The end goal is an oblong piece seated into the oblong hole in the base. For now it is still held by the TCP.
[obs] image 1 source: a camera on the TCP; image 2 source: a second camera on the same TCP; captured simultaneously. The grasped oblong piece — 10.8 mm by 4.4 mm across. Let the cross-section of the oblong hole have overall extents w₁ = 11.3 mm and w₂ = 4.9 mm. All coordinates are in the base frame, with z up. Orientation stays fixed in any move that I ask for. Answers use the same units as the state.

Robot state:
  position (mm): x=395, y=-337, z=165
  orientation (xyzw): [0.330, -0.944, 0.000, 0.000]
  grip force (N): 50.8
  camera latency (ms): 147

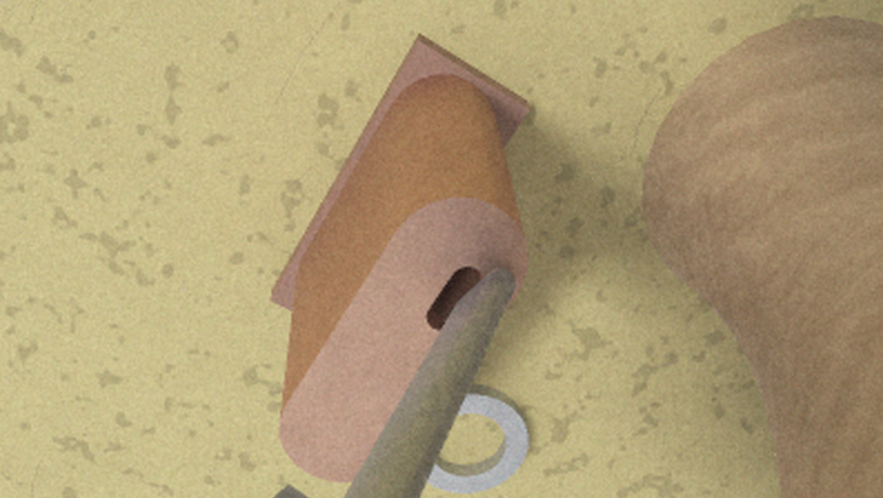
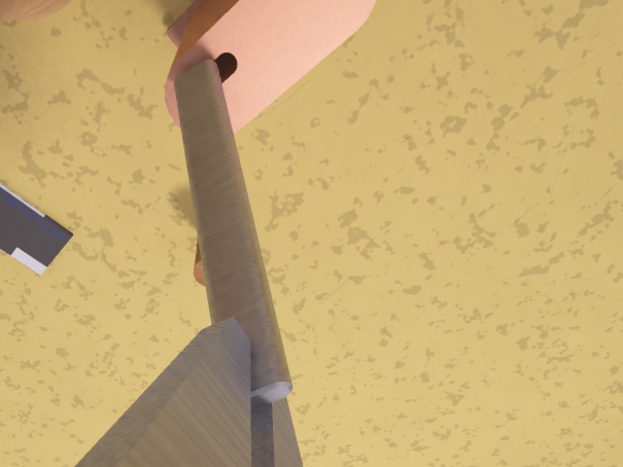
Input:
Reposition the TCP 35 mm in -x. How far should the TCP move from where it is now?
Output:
x=-35, y=0, z=0
